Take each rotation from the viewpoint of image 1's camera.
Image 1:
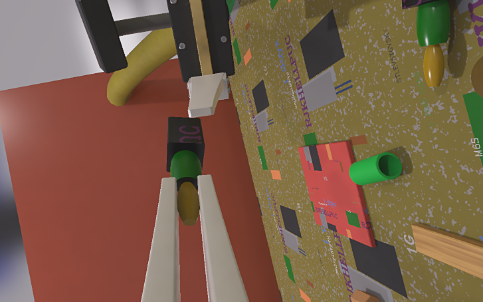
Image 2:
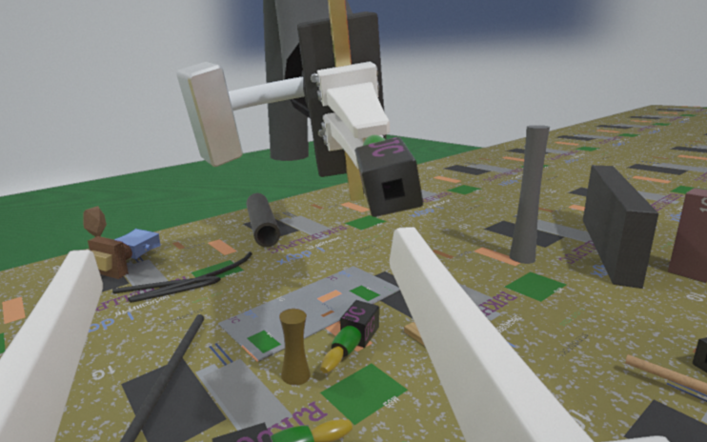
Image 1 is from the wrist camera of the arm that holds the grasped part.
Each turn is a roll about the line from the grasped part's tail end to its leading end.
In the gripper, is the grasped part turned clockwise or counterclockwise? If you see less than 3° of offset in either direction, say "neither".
Clockwise
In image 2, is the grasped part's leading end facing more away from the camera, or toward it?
Toward
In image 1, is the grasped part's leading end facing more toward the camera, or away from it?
Away
